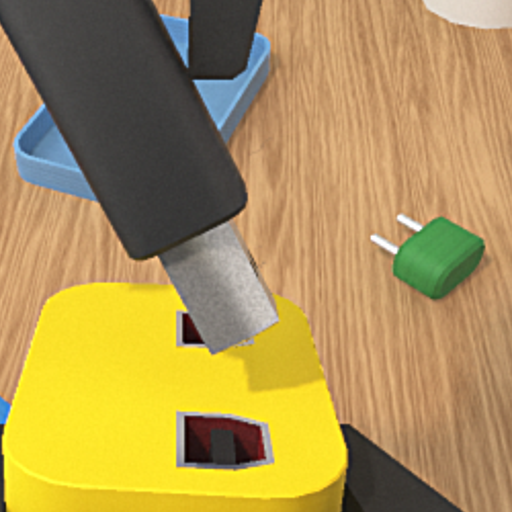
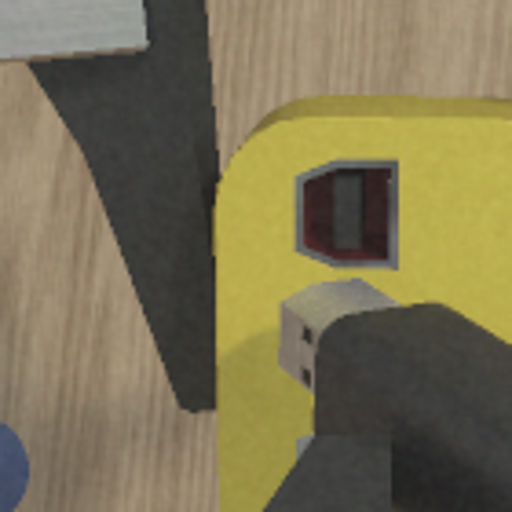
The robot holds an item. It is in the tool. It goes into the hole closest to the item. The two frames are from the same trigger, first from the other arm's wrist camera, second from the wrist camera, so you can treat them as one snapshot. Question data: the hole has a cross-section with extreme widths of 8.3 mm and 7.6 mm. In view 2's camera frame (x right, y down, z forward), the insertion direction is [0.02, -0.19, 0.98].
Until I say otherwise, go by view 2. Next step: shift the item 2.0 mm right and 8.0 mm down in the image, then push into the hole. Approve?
No. That move goes the wrong way. Tilt the item's tail end 29° left and 5° up in the image, pivoting on its tip. Move the item 2.0 mm right and 8.0 mm up in the image. Then guide it straight in.
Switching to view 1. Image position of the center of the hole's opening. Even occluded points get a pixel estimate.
[223, 440]
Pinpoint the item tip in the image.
[244, 327]
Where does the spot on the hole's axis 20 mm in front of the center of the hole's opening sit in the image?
[237, 248]
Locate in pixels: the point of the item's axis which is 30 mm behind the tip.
[103, 59]
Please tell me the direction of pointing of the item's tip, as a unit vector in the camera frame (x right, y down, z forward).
[0.48, 0.85, 0.23]
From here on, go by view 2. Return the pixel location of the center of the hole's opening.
[346, 214]
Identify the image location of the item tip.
[317, 327]
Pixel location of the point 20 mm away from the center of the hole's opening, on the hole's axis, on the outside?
[332, 265]
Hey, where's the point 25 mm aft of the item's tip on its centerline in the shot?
[470, 439]
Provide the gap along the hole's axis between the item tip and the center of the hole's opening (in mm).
8.4 mm
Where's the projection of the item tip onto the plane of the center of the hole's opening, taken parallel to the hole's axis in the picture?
[324, 302]
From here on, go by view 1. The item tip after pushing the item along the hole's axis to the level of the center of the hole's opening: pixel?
[239, 399]
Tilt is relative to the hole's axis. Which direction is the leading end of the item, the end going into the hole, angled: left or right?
right
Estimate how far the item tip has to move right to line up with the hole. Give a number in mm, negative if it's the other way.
-1.2
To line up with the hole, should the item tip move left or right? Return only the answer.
Left
